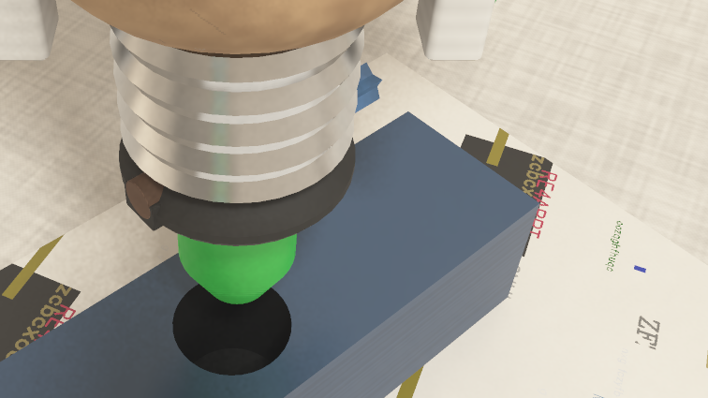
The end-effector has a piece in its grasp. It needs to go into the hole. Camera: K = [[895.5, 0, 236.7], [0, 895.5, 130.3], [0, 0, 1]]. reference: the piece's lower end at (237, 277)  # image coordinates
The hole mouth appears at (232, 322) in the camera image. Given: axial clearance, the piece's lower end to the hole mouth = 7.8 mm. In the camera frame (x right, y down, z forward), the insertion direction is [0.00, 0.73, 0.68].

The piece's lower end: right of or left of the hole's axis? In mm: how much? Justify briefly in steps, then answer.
Lower end at (237, 277), hole at (232, 322)
Gap along the axis ≈ 7.8 mm
Pushed straight in, it lands at (237, 308)
Its miss has a component of 5.1 px right
Scale that way ≈ 6.48 px/mm
Offset = 5.1 / 6.48 = 0.8 mm
Answer: Right, 0.8 mm
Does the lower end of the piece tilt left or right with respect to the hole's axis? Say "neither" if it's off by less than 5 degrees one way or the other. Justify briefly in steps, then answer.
Lower end at (237, 277)
30 mm back along its center line: (237, 131)
If it were straight, that would be at (237, 131)
The difference has a component of 0.0 px left
At about 7.9 px/mm, that's 0.0 / 7.9 = 0.0 mm
Its rear end leans asin(0.0 / 30) = 0° that way
Answer: neither
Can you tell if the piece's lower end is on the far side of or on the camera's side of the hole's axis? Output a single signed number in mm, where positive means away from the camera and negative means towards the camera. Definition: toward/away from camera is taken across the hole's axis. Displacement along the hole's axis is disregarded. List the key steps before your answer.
Lower end at (237, 277), hole at (232, 322)
Gap along the axis ≈ 7.8 mm
Pushed straight in, it lands at (237, 308)
Its miss has a component of 14.0 px away from the camera
Scale that way ≈ 5.41 px/mm
Offset = 14.0 / 5.41 = 2.6 mm
Answer: +2.6
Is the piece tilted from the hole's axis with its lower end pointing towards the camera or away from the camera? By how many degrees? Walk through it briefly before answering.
Lower end at (237, 277)
30 mm back along its center line: (237, 131)
If it were straight, that would be at (237, 131)
The difference has a component of 0.0 px away from the camera
At about 5.41 px/mm, that's 0.0 / 5.41 = 0.0 mm
Its rear end leans asin(0.0 / 30) = 0° that way
Answer: 0 degrees
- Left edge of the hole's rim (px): (172, 323)
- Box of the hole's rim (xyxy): [172, 275, 291, 375]
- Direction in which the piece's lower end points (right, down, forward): [0.00, 0.73, 0.68]
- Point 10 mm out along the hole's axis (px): (231, 282)
